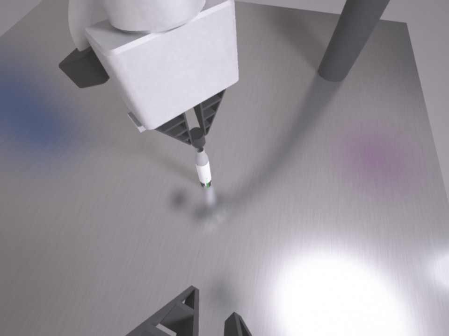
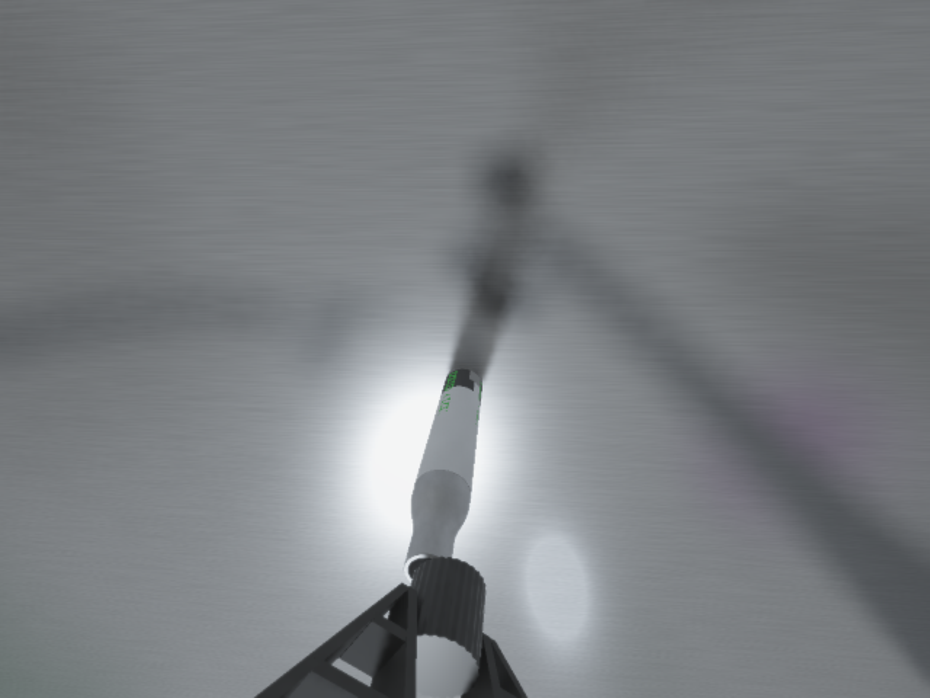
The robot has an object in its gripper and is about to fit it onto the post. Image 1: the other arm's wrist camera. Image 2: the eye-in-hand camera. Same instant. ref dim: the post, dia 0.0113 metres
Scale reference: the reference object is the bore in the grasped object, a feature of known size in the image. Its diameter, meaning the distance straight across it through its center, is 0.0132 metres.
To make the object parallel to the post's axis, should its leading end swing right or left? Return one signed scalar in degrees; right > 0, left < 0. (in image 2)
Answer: -2
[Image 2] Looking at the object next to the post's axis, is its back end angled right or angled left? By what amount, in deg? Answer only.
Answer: left, 2°
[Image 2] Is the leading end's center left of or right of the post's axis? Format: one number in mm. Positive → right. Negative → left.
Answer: 5.6
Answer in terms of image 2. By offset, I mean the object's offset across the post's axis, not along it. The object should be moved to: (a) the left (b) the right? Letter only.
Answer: a
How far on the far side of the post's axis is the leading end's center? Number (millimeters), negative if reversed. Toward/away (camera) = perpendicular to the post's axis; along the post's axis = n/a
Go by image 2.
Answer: -3.2
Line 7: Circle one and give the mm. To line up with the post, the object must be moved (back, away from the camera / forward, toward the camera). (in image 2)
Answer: Back, away from the camera, 3.2 mm
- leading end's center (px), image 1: (198, 142)
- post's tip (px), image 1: (199, 149)
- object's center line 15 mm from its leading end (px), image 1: (196, 134)
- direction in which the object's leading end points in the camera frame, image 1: [0.03, 0.43, 0.90]
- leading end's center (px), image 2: (448, 585)
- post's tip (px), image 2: (426, 572)
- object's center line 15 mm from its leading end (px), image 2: (436, 652)
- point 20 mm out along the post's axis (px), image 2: (409, 658)
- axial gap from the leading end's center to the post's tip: 5.2 mm
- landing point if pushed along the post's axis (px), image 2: (451, 566)
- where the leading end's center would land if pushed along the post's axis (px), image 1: (199, 144)
